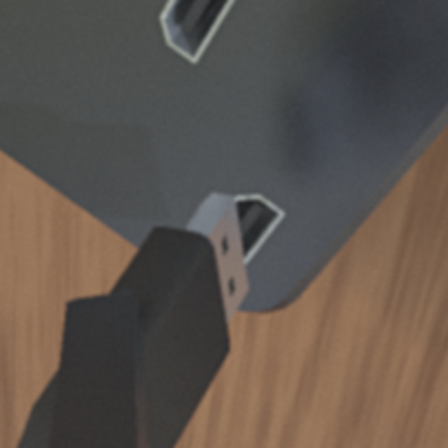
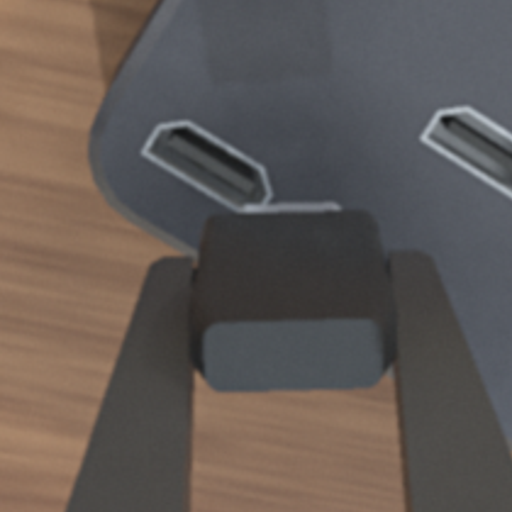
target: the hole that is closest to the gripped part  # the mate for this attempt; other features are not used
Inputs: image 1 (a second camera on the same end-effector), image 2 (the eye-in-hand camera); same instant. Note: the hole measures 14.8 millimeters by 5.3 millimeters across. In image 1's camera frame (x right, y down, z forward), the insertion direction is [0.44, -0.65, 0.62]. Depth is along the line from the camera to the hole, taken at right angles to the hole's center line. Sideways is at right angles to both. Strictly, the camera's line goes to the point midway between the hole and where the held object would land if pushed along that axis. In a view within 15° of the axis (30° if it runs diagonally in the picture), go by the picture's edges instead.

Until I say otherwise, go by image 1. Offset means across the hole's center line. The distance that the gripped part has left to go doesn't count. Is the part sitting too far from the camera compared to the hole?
No

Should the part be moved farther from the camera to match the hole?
Yes

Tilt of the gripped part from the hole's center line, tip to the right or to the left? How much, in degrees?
2° left

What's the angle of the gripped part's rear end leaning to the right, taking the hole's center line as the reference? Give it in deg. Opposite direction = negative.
2

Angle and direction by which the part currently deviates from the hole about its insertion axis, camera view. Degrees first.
34° counterclockwise
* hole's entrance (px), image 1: [237, 234]
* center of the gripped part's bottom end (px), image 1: [224, 239]
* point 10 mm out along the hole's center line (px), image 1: [204, 283]
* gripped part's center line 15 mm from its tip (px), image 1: [171, 324]
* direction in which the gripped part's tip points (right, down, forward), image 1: [0.42, -0.68, 0.60]
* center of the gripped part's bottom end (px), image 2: [289, 222]
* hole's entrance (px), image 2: [211, 166]
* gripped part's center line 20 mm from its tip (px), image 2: [291, 275]
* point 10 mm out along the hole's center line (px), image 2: [211, 184]
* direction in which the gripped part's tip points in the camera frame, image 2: [-0.03, -0.29, 0.96]
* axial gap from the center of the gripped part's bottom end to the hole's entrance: 11.2 mm
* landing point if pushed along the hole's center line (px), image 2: [286, 199]
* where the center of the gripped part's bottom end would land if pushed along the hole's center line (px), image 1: [262, 184]
